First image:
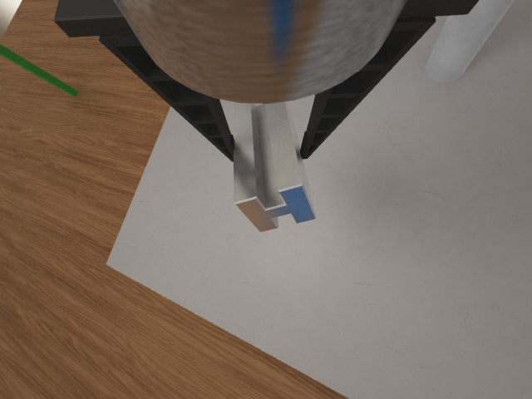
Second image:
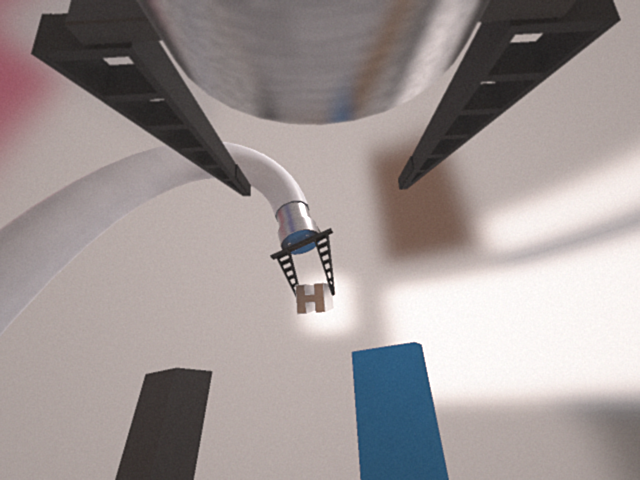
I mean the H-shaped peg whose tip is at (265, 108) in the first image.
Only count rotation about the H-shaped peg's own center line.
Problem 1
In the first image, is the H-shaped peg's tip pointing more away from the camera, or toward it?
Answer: Away
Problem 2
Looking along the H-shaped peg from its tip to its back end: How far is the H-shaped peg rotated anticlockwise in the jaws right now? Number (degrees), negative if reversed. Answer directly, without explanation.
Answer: -18
